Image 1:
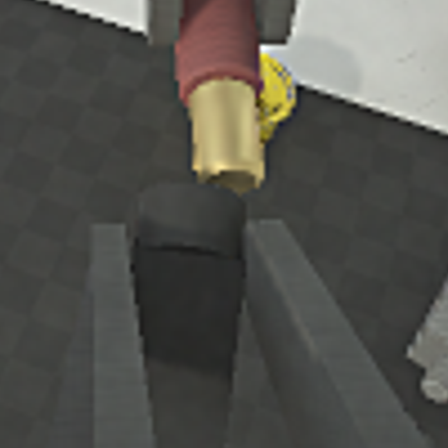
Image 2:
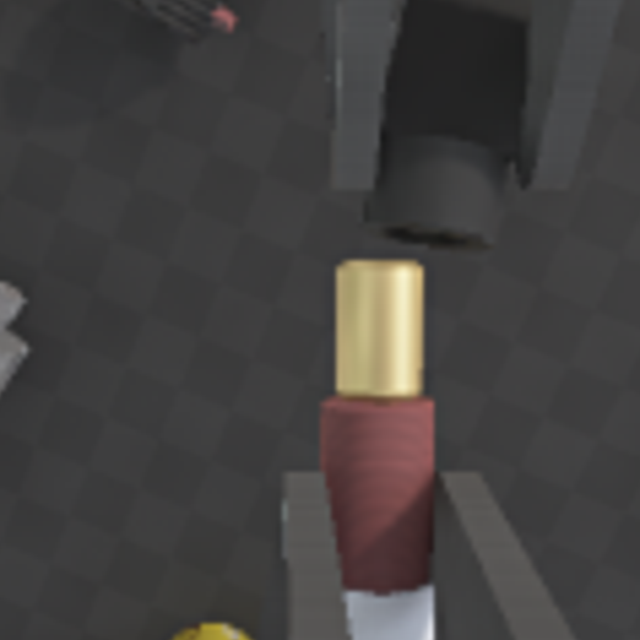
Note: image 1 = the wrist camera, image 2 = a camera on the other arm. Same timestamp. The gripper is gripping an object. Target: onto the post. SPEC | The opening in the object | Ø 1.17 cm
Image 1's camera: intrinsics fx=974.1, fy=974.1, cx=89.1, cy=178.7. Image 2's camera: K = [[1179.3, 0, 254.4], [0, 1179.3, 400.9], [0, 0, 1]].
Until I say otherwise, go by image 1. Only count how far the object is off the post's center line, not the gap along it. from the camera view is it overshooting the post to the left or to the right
to the left
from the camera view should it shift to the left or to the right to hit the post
to the right
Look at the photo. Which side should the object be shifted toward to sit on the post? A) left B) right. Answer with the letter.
B
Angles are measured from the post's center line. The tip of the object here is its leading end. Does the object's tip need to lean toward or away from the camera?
It needs to lean away from the camera.
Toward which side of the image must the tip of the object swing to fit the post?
Left
